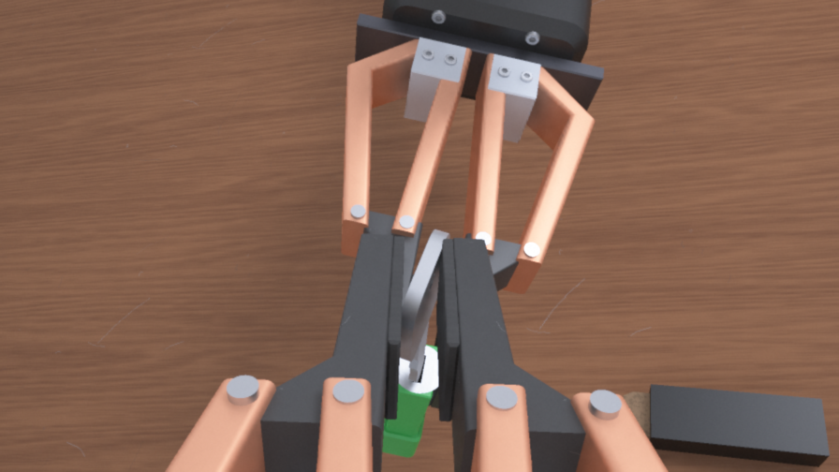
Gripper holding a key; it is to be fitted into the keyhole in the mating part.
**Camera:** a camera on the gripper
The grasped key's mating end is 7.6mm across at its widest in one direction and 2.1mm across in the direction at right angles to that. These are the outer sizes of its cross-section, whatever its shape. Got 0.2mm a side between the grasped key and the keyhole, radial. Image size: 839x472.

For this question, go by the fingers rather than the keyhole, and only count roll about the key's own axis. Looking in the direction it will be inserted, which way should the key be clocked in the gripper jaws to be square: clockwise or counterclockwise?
Counterclockwise

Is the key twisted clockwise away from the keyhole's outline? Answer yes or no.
Yes

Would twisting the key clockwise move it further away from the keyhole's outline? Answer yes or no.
Yes

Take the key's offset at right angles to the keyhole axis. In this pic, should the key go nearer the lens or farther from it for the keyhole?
Farther

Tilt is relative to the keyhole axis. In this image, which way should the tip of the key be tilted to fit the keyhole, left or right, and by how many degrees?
Left, 5 degrees

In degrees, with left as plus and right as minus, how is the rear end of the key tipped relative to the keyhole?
+5°

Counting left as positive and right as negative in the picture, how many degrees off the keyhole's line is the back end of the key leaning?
5°
